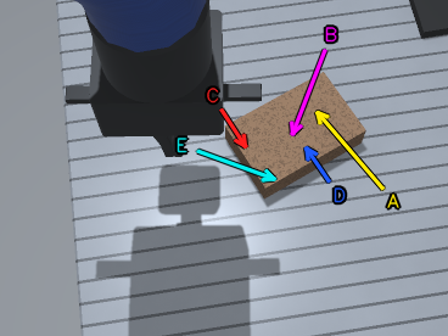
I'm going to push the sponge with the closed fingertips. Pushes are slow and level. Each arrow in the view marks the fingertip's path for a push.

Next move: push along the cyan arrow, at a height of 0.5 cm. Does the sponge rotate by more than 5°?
Yes.
